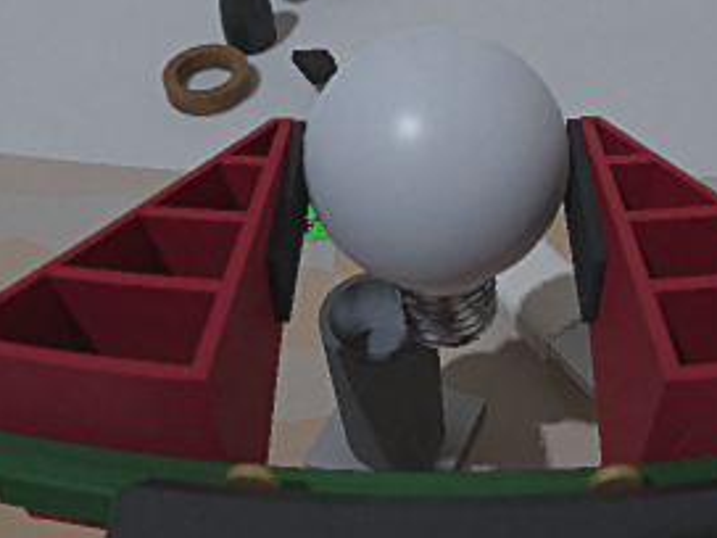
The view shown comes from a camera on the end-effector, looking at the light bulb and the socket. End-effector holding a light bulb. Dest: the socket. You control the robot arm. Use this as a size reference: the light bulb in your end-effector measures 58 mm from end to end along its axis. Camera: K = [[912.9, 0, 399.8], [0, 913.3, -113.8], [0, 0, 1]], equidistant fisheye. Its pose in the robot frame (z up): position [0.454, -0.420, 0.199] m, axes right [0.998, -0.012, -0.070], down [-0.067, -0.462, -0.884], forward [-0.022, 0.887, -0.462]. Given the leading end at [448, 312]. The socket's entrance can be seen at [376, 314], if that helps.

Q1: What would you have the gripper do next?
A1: Move the light bulb 12.8 mm left and 6.4 mm away from the camera. Then slide it straight in.

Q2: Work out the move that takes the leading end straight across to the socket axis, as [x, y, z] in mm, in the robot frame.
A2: [-13.2, 5.6, 0.0]

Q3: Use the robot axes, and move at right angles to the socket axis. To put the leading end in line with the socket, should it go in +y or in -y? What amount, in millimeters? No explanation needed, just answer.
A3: 5.6 mm +y

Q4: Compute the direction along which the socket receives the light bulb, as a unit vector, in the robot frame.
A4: [0.00, 0.00, -1.00]

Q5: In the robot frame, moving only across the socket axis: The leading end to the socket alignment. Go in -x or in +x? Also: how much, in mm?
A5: 13.2 mm -x

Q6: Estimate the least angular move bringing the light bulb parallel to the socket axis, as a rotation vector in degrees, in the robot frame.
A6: [-1, 1, 0]
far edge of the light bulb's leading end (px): [443, 278]
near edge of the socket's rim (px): [379, 353]
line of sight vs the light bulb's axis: 34.9°
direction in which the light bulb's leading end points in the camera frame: [0.08, 0.88, 0.47]
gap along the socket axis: 7.3 mm
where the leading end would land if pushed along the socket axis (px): [449, 334]
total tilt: 0.9°
